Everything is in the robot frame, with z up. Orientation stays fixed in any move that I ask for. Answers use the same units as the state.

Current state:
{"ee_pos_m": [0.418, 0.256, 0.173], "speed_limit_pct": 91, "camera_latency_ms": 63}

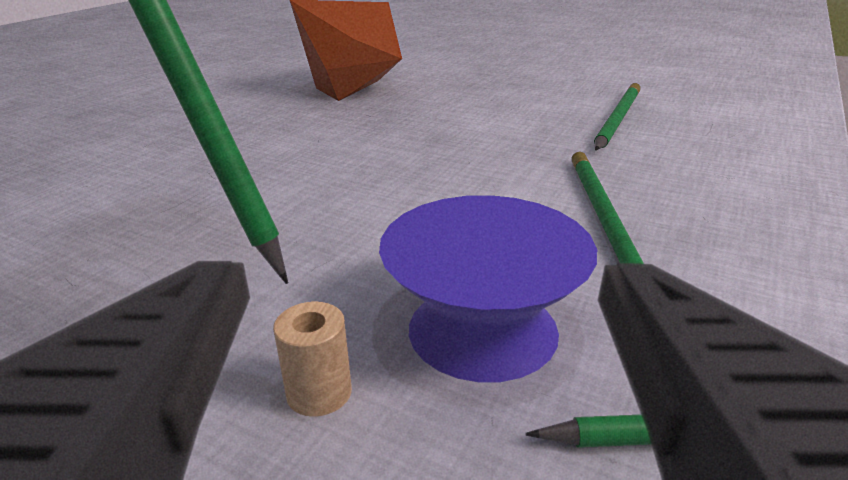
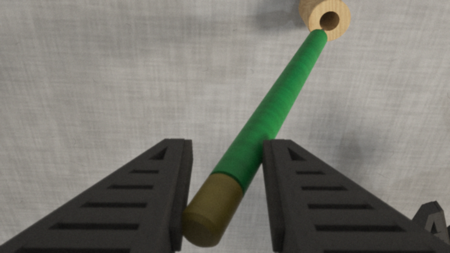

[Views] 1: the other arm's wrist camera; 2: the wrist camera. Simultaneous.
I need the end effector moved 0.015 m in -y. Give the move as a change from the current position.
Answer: [0.000, -0.015, 0.000]

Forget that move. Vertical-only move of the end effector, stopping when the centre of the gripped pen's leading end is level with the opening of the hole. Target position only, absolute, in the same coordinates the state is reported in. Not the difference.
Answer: [0.418, 0.256, 0.160]
